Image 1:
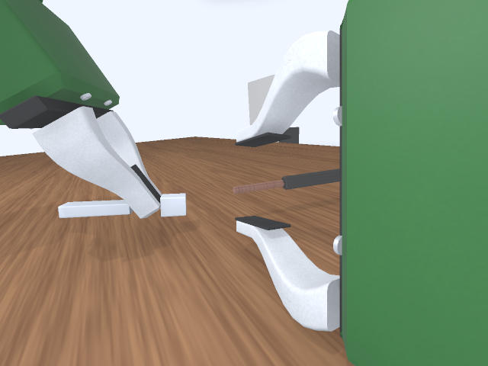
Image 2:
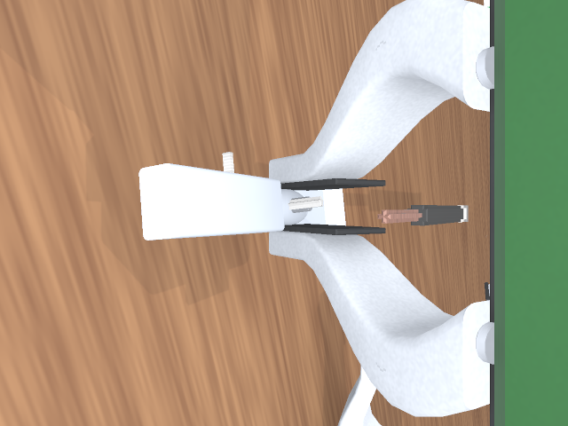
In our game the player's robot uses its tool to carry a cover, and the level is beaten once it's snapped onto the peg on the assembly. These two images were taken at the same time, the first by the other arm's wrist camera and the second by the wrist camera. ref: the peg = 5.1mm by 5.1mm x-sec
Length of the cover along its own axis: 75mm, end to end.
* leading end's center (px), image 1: (186, 204)
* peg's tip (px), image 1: (233, 190)
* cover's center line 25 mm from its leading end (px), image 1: (148, 205)
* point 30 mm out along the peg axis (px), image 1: (191, 196)
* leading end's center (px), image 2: (324, 208)
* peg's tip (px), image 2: (383, 216)
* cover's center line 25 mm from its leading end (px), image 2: (288, 207)
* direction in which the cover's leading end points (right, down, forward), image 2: [0.46, 0.01, 0.89]
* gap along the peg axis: 34.9 mm
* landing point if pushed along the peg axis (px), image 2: (368, 208)
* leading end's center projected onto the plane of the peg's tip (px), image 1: (232, 196)
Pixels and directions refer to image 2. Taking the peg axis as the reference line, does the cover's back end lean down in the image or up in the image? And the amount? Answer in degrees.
1 degree up
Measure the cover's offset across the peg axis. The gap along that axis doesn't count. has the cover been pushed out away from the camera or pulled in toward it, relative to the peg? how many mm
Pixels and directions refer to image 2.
pushed out away from the camera, 5.9 mm
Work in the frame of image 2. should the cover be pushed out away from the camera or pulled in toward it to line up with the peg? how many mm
pulled in toward the camera, 5.9 mm
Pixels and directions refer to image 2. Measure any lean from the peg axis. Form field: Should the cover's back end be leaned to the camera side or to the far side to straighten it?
The back end should be leaned 6° to the far side.
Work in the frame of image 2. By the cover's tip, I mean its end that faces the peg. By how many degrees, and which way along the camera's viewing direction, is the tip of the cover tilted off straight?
6° away from the camera
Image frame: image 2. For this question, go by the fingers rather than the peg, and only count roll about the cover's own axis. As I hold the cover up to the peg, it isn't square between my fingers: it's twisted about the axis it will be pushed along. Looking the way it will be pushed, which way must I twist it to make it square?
Clockwise
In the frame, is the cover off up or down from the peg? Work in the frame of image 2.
up
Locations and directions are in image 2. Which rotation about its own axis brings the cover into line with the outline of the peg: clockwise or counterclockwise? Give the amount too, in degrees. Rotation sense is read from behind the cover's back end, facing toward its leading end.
6 degrees clockwise
